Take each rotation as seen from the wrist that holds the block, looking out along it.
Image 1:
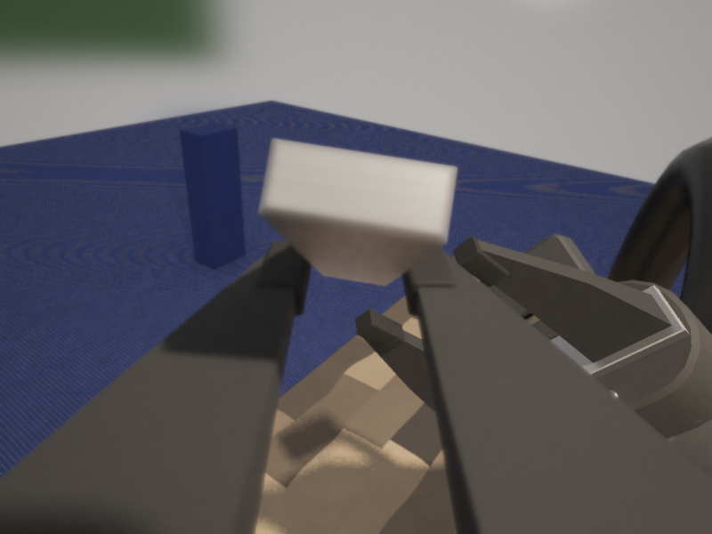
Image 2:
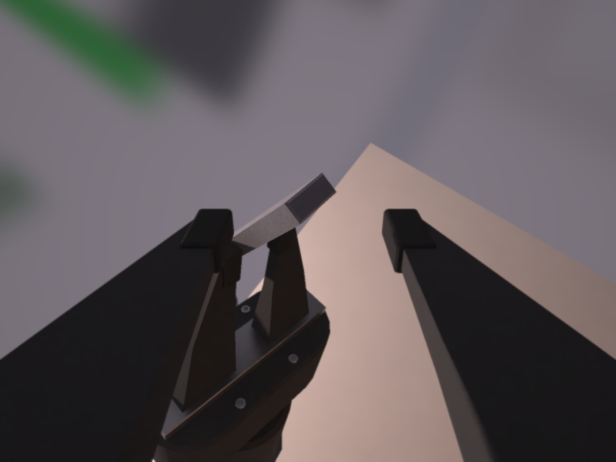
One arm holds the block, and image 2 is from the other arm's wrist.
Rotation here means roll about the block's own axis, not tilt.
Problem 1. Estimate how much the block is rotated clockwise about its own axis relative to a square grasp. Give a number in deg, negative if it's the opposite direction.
9
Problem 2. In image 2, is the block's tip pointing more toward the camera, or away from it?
toward
